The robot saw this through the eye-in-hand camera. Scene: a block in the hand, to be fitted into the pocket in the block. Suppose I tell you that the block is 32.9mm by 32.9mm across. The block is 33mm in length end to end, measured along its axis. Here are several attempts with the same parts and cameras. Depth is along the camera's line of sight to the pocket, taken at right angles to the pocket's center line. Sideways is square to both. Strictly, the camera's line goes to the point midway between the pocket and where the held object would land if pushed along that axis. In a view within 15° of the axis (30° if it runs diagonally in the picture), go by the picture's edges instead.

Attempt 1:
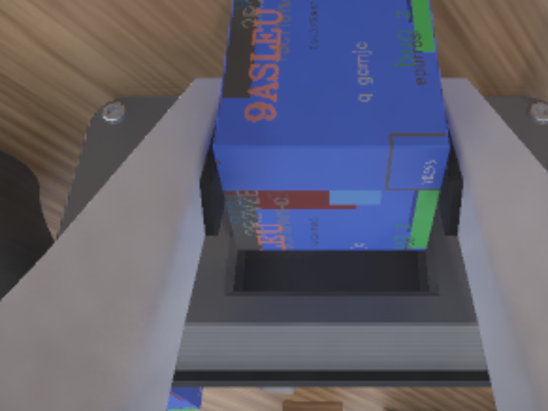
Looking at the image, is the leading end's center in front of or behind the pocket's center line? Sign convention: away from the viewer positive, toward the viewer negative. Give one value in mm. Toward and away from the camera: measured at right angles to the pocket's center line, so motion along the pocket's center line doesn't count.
0.0
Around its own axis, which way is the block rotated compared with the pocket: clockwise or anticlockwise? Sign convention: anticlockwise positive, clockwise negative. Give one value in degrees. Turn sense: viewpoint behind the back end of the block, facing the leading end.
0
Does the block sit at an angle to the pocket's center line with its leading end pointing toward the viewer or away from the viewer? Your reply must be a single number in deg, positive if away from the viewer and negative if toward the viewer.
0
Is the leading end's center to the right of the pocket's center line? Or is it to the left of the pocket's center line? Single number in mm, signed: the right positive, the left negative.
0.0
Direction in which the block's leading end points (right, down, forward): [0.00, 0.66, 0.75]
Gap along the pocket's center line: 11.8 mm

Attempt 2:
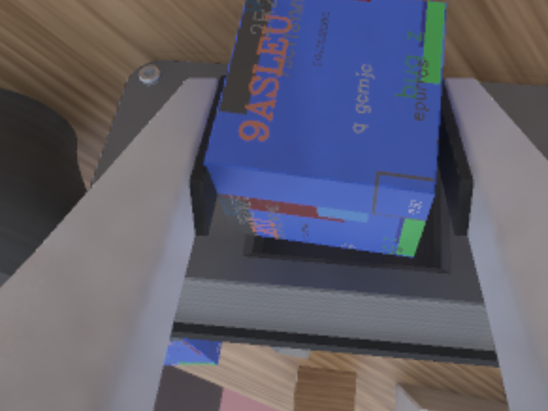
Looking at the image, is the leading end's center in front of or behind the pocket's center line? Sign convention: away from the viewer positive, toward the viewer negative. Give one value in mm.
-3.4
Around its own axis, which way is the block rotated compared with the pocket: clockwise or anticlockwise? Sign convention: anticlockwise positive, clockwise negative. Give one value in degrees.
-3
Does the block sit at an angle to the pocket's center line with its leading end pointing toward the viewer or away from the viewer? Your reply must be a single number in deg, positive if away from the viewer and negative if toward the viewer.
7
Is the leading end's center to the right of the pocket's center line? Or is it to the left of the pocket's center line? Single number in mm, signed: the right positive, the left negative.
-3.6
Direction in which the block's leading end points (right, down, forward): [0.01, 0.54, 0.84]
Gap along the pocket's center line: 10.5 mm

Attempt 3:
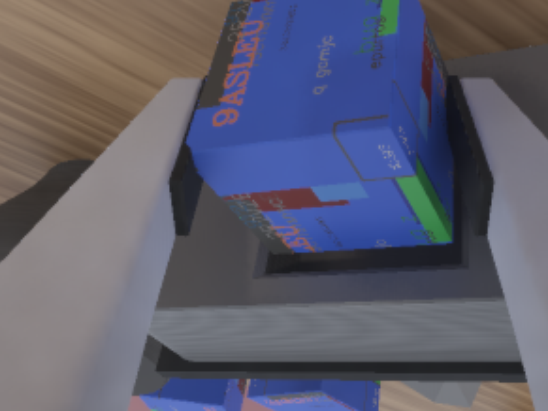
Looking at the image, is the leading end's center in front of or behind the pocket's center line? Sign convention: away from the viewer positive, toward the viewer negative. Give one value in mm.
-0.7
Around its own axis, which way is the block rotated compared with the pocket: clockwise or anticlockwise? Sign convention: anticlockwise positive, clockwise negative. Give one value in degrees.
0
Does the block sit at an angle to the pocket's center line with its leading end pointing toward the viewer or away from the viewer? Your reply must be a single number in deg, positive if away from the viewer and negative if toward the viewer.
0
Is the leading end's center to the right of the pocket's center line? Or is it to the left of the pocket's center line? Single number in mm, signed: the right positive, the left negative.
1.0
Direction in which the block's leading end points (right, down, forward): [0.37, 0.66, 0.65]
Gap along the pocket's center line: 1.9 mm

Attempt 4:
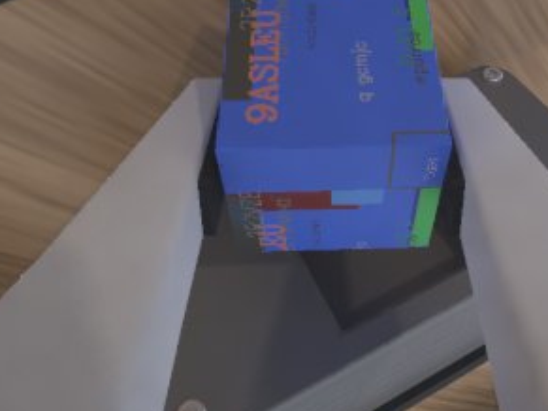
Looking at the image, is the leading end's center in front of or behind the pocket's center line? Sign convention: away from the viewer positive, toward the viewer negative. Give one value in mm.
-3.6
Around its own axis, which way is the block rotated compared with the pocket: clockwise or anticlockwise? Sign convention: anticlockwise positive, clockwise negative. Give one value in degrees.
-26
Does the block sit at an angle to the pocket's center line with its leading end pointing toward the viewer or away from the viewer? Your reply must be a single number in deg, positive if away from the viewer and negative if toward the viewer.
7
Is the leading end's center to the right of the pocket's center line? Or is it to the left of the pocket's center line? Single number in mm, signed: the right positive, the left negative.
-8.9
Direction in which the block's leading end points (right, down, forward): [0.00, 0.66, 0.75]
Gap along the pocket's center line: 20.8 mm

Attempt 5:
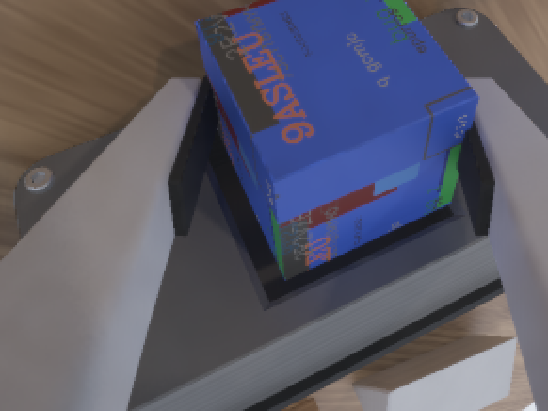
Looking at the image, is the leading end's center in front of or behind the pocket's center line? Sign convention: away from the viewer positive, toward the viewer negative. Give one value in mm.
0.4
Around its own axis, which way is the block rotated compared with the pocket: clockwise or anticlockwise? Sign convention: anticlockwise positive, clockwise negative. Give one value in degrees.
0
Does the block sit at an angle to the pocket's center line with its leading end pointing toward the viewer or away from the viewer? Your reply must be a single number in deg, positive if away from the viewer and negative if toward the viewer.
0
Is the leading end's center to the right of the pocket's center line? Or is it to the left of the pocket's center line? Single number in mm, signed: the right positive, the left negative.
1.7
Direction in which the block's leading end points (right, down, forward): [0.00, 0.66, 0.75]
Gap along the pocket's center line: 0.2 mm

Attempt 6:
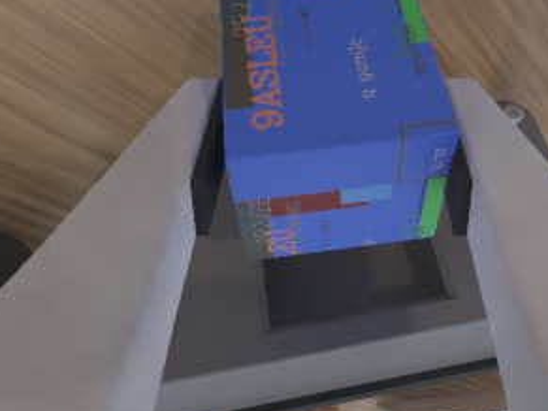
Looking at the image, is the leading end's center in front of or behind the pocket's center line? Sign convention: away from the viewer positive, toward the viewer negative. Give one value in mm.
-0.4
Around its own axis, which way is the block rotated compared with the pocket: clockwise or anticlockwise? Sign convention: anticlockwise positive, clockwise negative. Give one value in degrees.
-3
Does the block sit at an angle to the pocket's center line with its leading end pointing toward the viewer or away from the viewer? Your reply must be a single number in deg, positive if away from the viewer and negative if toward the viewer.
0
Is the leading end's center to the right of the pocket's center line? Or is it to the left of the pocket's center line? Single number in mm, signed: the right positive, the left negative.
-2.9
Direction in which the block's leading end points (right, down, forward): [0.00, 0.66, 0.75]
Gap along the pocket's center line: 24.3 mm
